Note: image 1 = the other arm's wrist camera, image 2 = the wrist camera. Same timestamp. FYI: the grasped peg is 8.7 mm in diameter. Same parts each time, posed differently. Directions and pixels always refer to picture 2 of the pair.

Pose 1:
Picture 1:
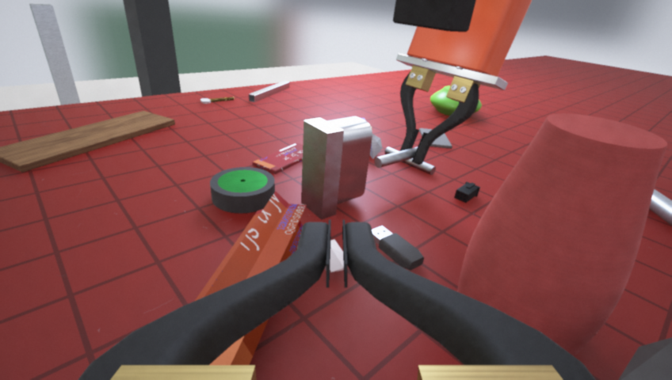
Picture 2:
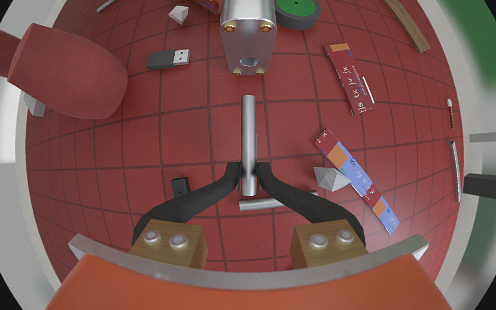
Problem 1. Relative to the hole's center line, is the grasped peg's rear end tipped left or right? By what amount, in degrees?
0 degrees
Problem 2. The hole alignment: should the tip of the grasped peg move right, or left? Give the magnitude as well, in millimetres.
0.5 mm right
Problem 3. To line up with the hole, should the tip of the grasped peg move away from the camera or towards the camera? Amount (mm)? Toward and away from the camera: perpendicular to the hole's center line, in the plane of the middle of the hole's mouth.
0.3 mm away
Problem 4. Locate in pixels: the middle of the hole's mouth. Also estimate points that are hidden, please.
(249, 62)
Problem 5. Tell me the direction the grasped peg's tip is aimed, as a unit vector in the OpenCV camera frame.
[0.00, -1.00, 0.02]

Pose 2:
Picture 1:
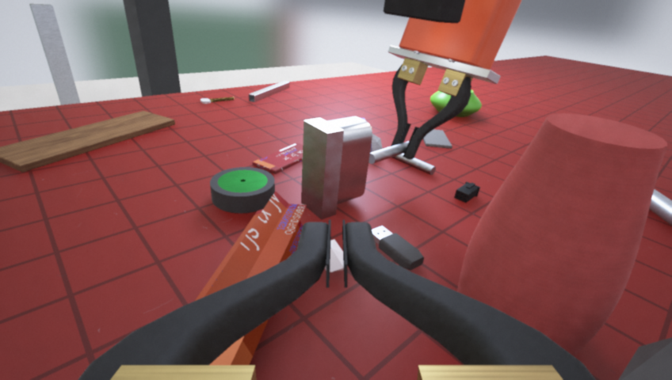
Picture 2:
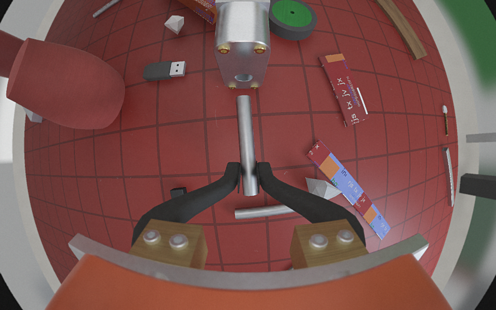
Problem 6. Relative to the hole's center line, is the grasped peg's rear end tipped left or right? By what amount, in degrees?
5 degrees right
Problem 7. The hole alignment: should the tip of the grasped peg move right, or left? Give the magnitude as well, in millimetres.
0.5 mm right
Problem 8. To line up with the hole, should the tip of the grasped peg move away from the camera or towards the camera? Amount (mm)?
5.8 mm away
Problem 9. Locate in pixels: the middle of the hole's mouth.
(244, 77)
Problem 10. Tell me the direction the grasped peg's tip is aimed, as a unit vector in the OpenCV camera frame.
[-0.08, -1.00, 0.01]
